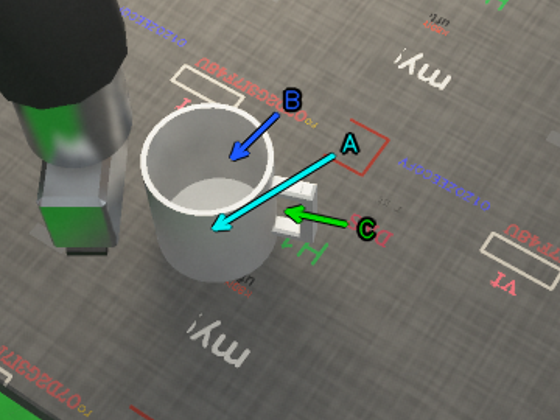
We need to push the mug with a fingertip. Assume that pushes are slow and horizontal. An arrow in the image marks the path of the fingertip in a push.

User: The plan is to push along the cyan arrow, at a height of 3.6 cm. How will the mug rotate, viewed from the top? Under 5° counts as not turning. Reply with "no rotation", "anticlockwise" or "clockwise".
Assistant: clockwise
